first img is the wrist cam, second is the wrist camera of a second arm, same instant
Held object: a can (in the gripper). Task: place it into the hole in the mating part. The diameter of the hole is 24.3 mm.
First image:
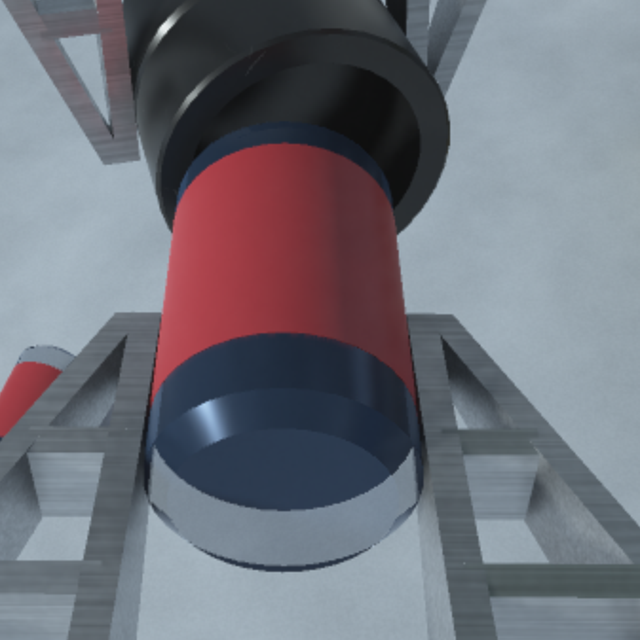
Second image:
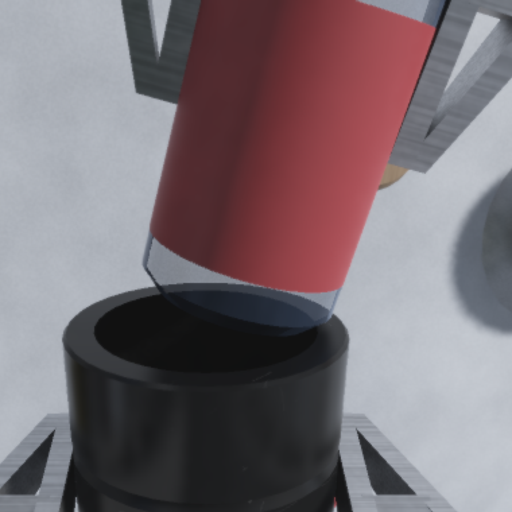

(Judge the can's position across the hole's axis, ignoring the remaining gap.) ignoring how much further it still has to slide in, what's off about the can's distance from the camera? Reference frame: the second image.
it's too far
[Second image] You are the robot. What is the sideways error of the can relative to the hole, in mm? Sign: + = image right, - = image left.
+3.0 mm
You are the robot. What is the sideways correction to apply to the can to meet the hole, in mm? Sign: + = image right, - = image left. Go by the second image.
-3.0 mm
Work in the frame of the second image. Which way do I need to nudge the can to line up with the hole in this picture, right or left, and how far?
Left, 3.0 mm
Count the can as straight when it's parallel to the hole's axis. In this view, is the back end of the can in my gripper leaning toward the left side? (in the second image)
No
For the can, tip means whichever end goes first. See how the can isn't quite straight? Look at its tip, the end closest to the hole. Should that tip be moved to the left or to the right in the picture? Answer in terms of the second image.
Right
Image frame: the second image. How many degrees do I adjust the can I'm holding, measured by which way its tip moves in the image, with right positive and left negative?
15°
